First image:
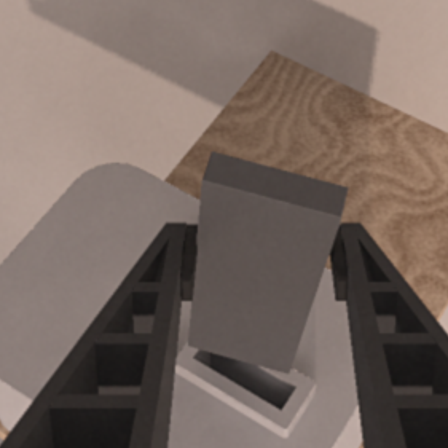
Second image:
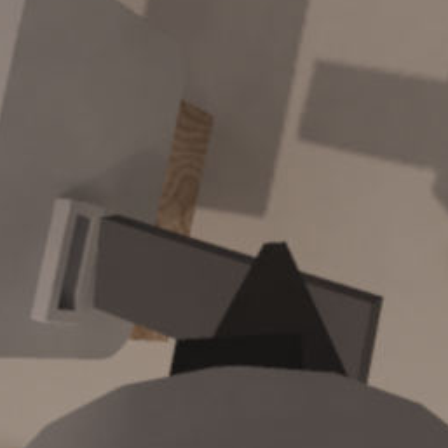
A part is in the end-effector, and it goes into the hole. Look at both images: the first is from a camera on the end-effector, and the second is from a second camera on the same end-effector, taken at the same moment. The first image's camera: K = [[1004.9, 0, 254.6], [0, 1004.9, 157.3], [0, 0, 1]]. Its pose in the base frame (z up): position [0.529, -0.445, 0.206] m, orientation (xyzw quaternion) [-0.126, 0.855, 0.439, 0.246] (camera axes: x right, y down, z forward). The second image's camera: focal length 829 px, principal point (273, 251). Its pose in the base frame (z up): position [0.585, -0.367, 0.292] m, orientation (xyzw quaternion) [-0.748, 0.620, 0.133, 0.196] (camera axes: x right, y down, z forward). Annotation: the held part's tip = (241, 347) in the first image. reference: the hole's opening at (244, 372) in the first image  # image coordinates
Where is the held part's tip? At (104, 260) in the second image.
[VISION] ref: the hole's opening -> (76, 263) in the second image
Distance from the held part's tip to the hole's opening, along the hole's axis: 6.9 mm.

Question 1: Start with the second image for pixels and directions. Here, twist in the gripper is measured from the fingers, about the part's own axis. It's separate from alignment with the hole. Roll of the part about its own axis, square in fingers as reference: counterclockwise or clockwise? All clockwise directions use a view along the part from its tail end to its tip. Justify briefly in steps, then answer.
Across its tip, its midline runs from (100, 304) to (108, 215)
Square in the fingers, that would run from (108, 300) to (99, 218)
So it's rolled about 14° clockwise
Answer: clockwise
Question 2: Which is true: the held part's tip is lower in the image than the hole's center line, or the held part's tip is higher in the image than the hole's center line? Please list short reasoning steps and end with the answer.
Tip at (104, 260), hole at (76, 263)
Gap along the axis ≈ 6.9 mm
Pushed straight in, it lands at (83, 256)
Its miss has a component of 8.0 px up in the image
Scale that way ≈ 3.93 px/mm
Offset = 8.0 / 3.93 = 2.0 mm
Answer: higher
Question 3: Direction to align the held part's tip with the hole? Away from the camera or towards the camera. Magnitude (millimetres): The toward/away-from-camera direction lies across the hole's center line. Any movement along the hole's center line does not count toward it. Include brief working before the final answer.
The second image: tip at (104, 260), hole at (76, 263)
The first image: tip at (241, 347), hole at (244, 372)
Let g be the gap along the axis, d the offset away from the second image's camera, and s the offset downward in the second image
s ≈ -2.0 mm
In the second image it looks 6.6 mm out along the axis: 0.76 g + 0.65 d = 6.6
In the first image it looks -0.5 mm across the axis (right is positive): 0.56 d + 0.83 s = -0.5
Solving: g = 6.9 mm, d = 2.1 mm
Answer: 2.1 mm towards
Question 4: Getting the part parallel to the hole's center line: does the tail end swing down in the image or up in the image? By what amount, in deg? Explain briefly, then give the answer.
Tip at (104, 260)
50 mm back along its center line: (272, 319)
If it were straight, that would be at (279, 296)
The difference has a component of 24.2 px down in the image
At about 4.47 px/mm, that's 24.2 / 4.47 = 5.4 mm
Its tail end leans asin(5.4 / 50) = 6° that way, so its tip points up in the image
Answer: 6° up
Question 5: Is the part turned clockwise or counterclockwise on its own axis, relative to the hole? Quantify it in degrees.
18° counterclockwise
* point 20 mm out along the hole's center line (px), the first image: (243, 334)
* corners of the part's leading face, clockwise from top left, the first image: (195, 321), (295, 349), (288, 374), (187, 346)
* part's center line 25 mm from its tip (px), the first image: (250, 303)
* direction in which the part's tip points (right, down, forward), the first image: [-0.09, 0.53, 0.85]
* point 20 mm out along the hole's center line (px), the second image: (139, 276)
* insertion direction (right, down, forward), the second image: [-0.88, -0.15, 0.46]
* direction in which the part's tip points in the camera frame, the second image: [-0.85, -0.26, 0.47]
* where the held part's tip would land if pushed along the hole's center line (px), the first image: (241, 360)
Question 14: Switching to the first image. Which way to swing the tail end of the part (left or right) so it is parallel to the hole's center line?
left
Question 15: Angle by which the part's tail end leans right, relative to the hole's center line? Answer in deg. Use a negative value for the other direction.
5
